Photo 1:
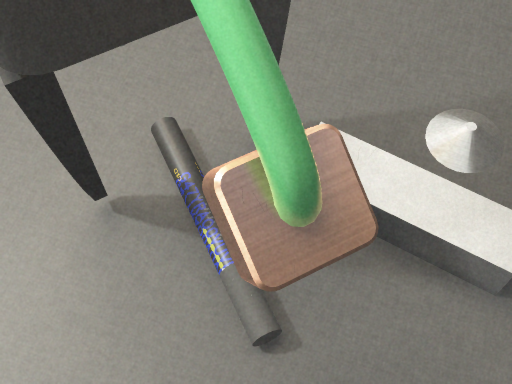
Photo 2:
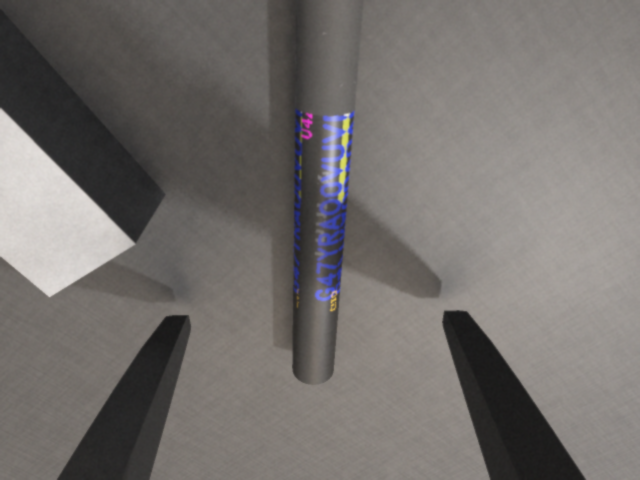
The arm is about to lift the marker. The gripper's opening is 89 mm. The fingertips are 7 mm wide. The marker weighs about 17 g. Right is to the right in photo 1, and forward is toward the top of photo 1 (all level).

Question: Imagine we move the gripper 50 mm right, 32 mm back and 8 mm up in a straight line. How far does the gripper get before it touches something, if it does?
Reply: About 31 mm
